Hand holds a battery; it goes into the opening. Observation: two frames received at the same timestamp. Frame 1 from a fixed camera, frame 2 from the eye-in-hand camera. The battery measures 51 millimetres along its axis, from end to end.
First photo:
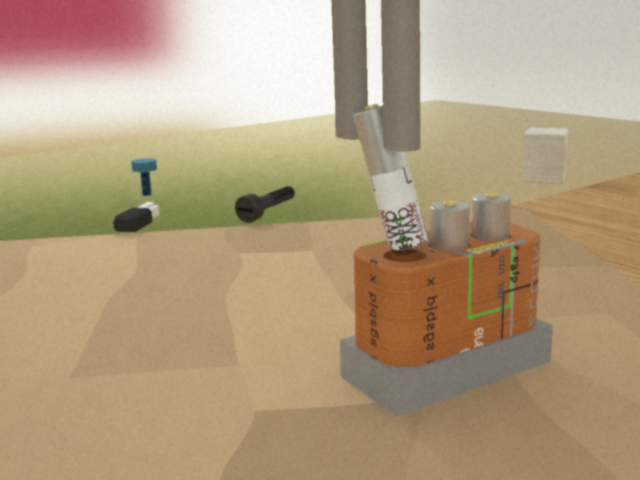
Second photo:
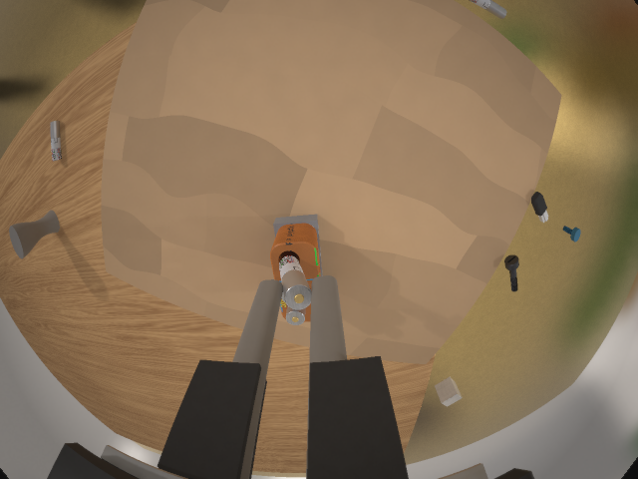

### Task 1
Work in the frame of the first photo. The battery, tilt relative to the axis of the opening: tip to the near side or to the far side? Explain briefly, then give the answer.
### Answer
If it were straight, the battery would be seen about 73° from end-on
It's seen about 77° from end-on
Its back end leans 77 - 73 = 4° to the far side, so its tip points to the near side
Answer: near side
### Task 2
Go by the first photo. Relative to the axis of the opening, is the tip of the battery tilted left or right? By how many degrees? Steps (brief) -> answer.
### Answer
Tip at (408, 244)
50 mm back along its center line: (372, 108)
If it were straight, that would be at (409, 103)
The difference has a component of 37.1 px left
At about 2.92 px/mm, that's 37.1 / 2.92 = 12.7 mm
Its back end leans asin(12.7 / 50) = 15° that way, so its tip points right
Answer: right, 15°
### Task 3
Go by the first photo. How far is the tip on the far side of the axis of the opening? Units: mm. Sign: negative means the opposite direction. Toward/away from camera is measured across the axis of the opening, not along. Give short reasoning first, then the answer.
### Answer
The first photo: tip at (408, 244), opening at (405, 255)
The second photo: tip at (289, 265), opening at (289, 260)
Let g be the gap along the axis, d the offset away from the first photo's camera, and s the offset to the right in the first photo
s ≈ 1.3 mm
In the first photo it looks 4.0 mm out along the axis: 0.95 g + 0.31 d = 4.0
In the second photo it looks 0.7 mm across the axis (right is positive): 0.94 d - 0.35 s = 0.7
Solving: g = 3.8 mm, d = 1.2 mm
Answer: 1.2
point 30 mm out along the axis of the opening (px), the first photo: (405, 173)
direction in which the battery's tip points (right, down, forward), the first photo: [0.28, 0.95, 0.17]
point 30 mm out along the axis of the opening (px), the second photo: (284, 284)
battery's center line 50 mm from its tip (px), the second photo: (298, 298)
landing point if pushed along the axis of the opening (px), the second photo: (289, 262)
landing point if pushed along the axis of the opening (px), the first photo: (408, 254)
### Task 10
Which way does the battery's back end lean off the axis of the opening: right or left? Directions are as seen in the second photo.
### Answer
right
